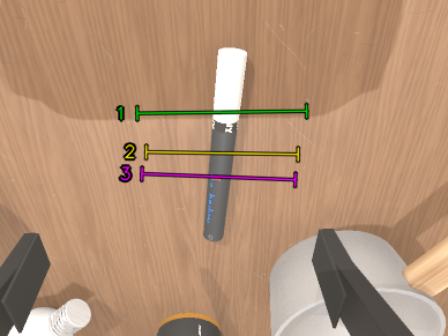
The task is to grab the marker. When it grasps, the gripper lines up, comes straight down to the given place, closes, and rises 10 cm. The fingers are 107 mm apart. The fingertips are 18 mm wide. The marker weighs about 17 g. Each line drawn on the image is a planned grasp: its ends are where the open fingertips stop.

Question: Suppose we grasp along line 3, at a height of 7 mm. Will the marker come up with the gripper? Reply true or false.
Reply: true
